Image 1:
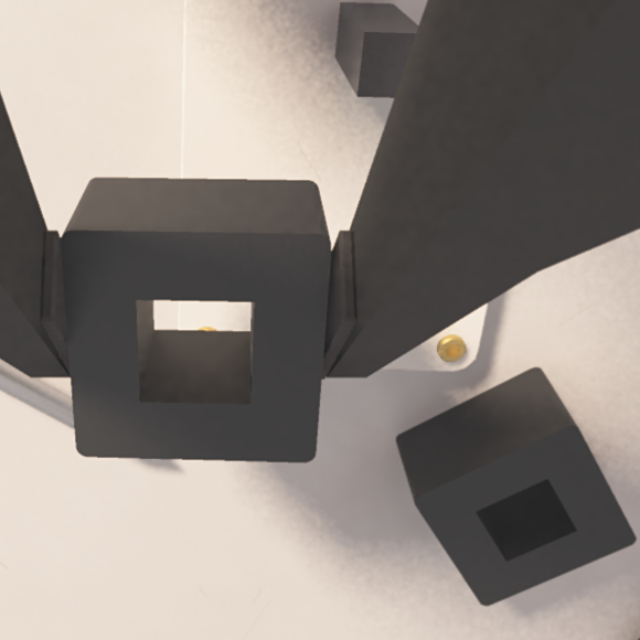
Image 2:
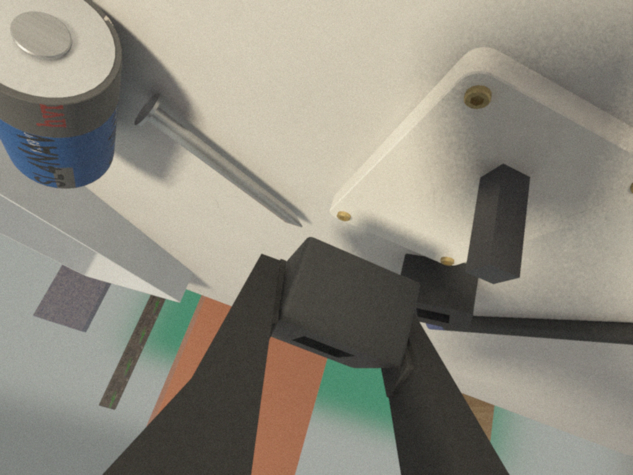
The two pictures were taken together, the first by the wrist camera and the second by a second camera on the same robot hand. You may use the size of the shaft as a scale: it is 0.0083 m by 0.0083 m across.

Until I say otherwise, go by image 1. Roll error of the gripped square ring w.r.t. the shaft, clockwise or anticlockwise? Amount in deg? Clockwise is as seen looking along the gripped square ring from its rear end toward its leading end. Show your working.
Across its leading end, its midline runs from (93, 283) to (312, 287)
Matched to the shaft, that would run from (92, 280) to (312, 290)
So it's rolled about 2° anticlockwise
Answer: 2 degrees anticlockwise
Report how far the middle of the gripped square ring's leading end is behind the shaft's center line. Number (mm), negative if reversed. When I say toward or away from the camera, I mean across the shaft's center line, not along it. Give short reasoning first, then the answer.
Image 1: leading end at (202, 285), shaft at (391, 65)
Image 2: leading end at (344, 274), shaft at (491, 274)
Let g be the gap along the axis, d the offset away from image 1's camera, and s the offset to the right in image 1
s ≈ -32.2 mm
In image 1 it looks 5.6 mm out along the axis: 0.26 g + 0.85 d + 0.46 s = 5.6
In image 2 it looks 6.0 mm out along the axis: 0.93 g + 0.35 d + 0.14 s = 6.0
Solving: g = 2.6 mm, d = 23.2 mm
Answer: 23.2
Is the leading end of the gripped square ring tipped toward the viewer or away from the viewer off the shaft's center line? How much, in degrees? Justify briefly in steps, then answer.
If it were straight, the gripped square ring would be seen about 24° from end-on
It's seen about 23° from end-on
Its rear end leans 24 - 23 = 1° toward the viewer, so its leading end points away from the viewer
Answer: 1 degree away
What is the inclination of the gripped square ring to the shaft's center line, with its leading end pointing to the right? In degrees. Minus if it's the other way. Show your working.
Leading end at (202, 285)
20 mm back along its center line: (195, 347)
If it were straight, that would be at (200, 349)
The difference has a component of 3.6 px to the left
At about 7.69 px/mm, that's 3.6 / 7.69 = 0.5 mm
Its rear end leans asin(0.5 / 20) = 1° that way, so its leading end points to the right
Answer: 1
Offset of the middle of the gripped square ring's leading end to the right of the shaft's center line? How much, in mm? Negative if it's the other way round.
-32.2
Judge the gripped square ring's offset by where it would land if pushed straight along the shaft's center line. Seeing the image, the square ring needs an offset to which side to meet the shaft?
The right
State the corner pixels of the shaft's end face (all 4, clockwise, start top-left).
(364, 31), (428, 33), (418, 98), (357, 96)
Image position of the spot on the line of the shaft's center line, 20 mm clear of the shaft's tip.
(420, 101)
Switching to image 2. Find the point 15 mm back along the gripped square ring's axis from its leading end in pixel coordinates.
(329, 323)
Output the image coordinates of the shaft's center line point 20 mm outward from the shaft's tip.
(480, 361)
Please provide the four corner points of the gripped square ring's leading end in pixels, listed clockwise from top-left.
(309, 234), (422, 284), (371, 303), (281, 266)
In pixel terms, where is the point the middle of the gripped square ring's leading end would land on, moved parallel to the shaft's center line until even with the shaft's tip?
(346, 266)
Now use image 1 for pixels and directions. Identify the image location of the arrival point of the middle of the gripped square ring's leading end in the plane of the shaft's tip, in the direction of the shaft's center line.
(202, 279)
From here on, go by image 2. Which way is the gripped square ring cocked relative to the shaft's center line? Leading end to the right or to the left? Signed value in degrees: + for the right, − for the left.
1
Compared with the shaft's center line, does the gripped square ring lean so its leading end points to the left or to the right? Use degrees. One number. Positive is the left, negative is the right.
-1
